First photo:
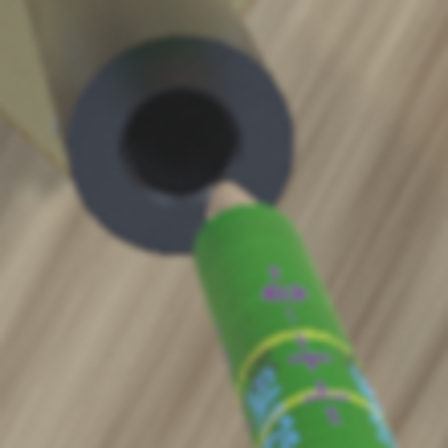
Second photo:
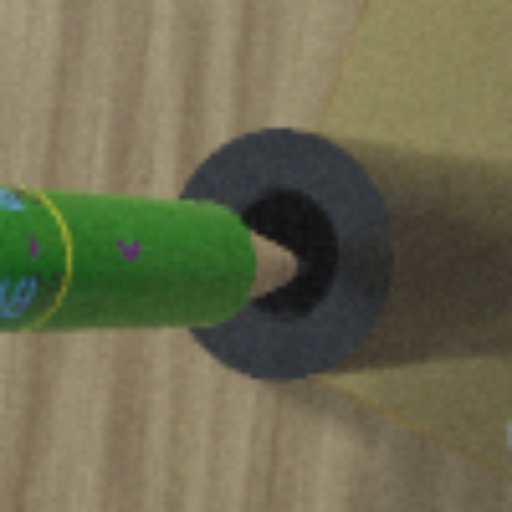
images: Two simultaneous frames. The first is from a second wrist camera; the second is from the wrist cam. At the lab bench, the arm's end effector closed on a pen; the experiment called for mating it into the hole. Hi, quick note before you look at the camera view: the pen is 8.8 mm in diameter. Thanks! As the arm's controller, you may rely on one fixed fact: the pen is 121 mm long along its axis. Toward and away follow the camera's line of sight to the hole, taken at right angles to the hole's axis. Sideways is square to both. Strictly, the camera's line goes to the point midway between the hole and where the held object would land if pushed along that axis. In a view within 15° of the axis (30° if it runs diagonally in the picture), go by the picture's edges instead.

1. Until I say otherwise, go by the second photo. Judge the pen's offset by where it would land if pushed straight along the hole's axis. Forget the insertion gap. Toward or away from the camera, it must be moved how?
Away from the camera
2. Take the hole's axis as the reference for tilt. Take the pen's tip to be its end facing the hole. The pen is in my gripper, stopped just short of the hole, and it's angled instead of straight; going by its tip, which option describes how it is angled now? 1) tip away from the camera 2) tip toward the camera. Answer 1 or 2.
2
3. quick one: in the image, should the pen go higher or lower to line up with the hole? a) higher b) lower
a
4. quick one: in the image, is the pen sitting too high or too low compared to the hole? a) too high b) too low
b
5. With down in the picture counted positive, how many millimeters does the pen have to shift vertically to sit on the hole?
-1.0 mm
